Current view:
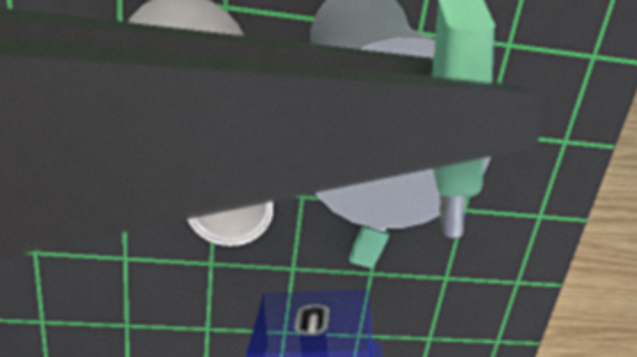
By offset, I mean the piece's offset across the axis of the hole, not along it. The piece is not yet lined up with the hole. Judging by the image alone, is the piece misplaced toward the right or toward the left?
Toward the right
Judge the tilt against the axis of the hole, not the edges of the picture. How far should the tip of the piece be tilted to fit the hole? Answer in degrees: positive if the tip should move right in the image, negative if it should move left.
+2°
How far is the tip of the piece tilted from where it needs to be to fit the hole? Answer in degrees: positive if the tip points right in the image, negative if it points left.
-2°
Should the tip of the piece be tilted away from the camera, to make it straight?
No
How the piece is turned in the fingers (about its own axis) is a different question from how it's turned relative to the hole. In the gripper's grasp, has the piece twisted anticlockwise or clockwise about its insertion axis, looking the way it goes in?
Clockwise
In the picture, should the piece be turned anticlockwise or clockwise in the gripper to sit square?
anticlockwise
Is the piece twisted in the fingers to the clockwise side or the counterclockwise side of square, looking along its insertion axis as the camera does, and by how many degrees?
the clockwise side, 18 degrees
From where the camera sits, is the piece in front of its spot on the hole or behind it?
behind
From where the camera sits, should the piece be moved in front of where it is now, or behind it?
in front
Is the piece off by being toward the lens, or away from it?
Away from the lens, 1.4 mm.
